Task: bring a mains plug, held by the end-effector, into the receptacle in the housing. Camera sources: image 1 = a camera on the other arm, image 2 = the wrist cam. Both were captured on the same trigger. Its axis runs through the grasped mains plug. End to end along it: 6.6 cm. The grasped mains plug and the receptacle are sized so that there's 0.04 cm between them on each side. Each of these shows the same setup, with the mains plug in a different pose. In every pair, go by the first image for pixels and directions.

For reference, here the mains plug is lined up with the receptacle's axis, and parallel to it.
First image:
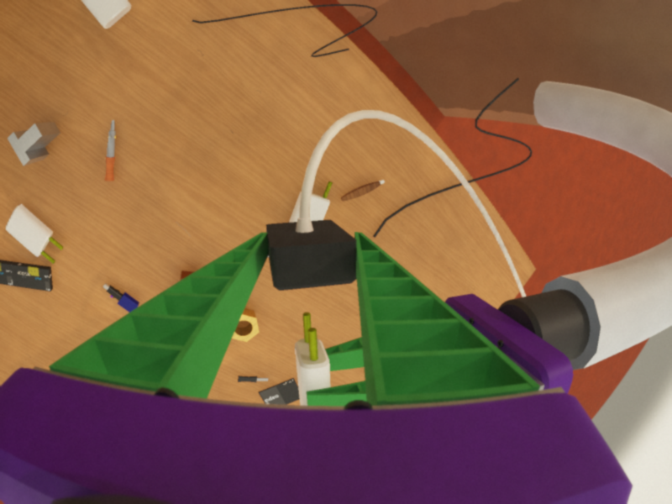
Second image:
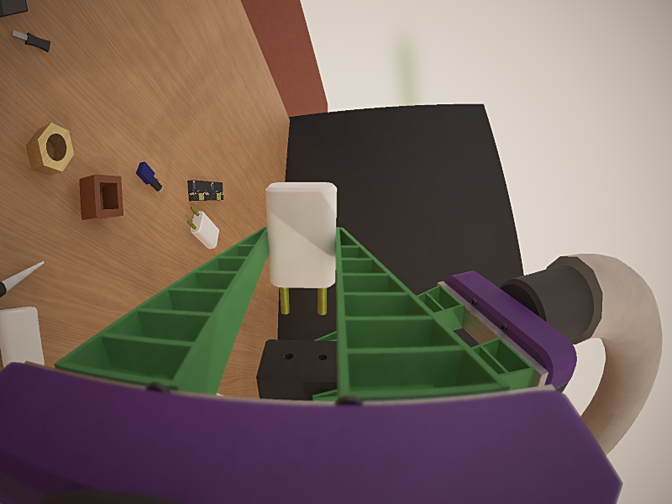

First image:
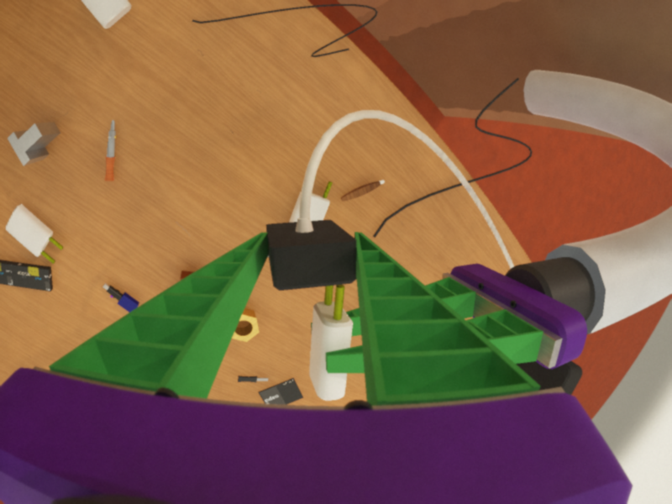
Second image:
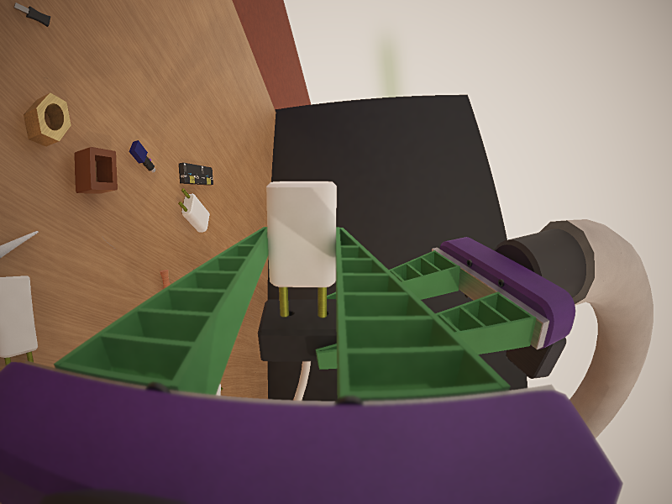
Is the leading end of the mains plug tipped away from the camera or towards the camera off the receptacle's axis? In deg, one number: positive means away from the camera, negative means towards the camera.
1

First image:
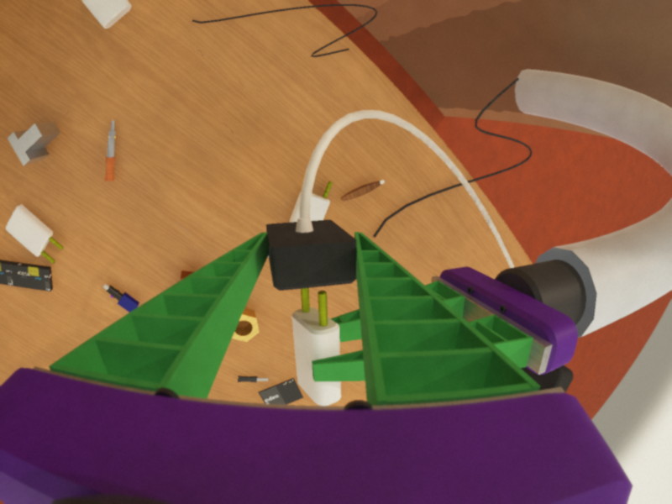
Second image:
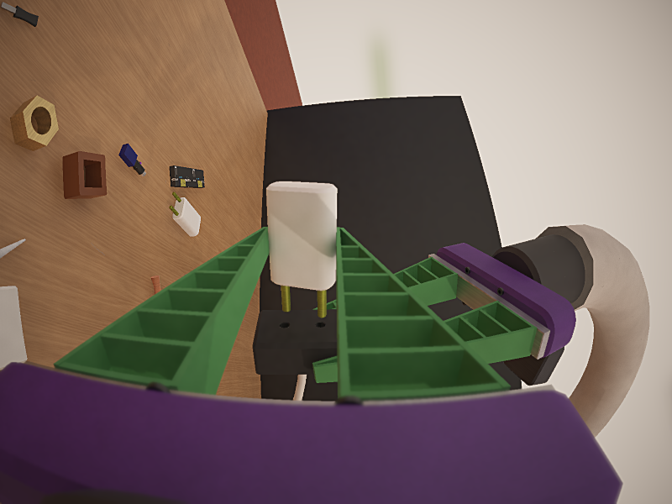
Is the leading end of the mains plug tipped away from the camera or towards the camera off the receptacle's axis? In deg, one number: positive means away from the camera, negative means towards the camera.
0

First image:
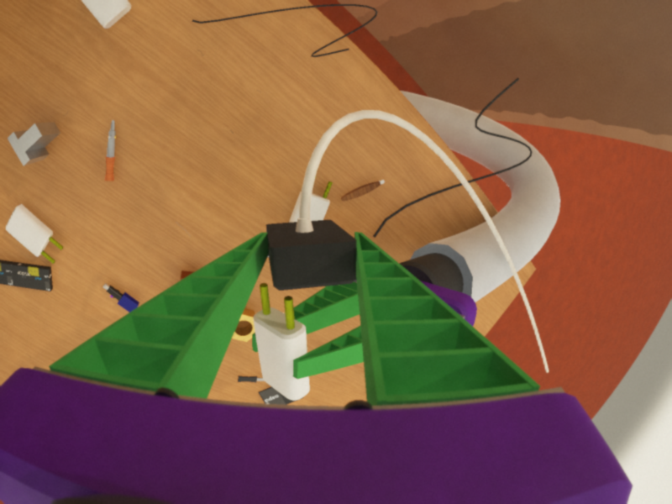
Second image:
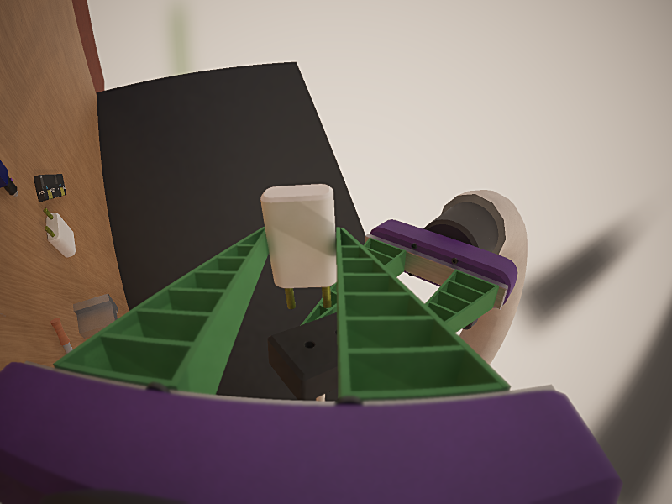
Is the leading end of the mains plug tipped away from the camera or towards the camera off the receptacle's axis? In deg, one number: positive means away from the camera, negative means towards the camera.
-9

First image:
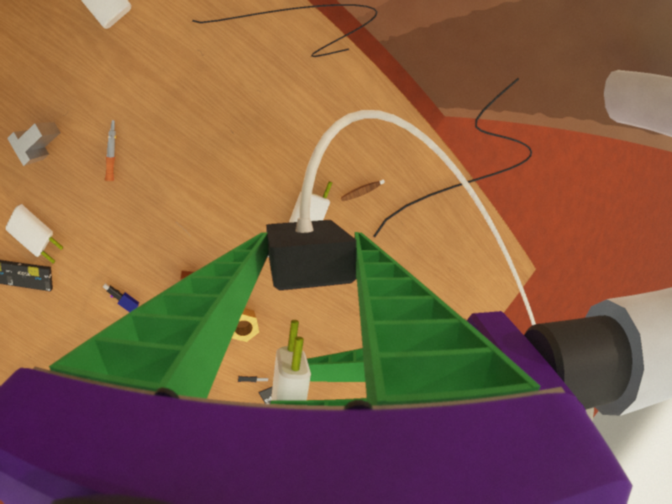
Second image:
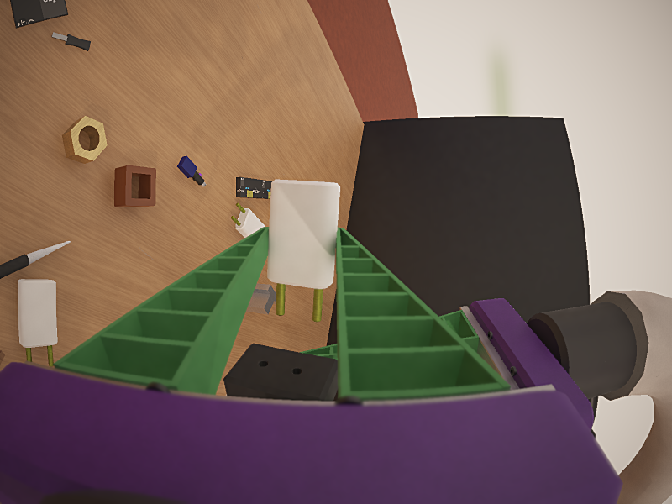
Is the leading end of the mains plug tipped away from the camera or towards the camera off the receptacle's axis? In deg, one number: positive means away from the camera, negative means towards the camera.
2

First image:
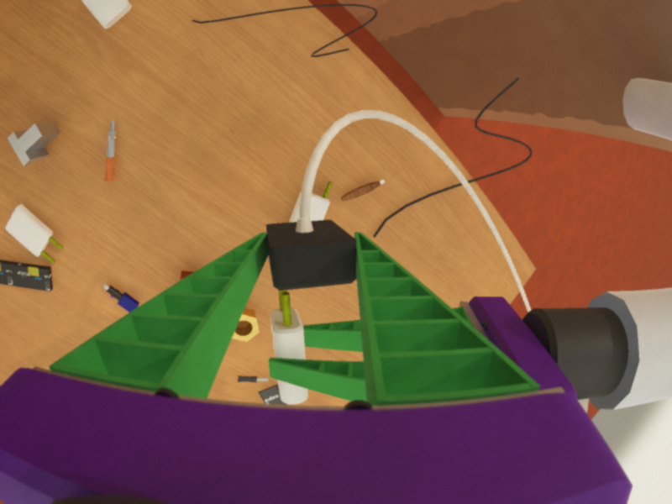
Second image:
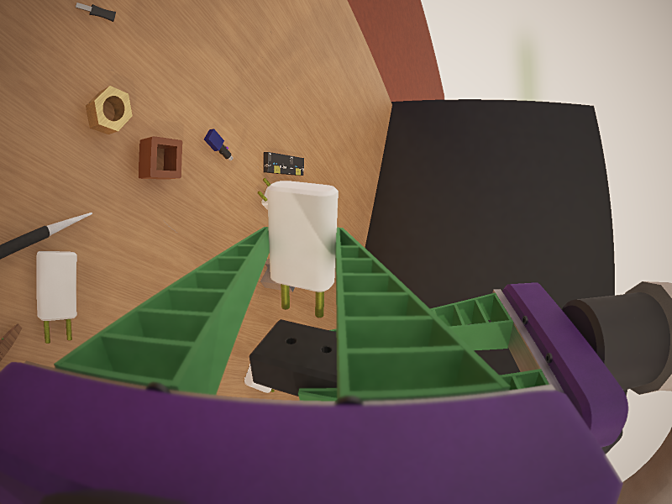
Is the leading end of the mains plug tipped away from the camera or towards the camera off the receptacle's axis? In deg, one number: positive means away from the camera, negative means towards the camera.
1
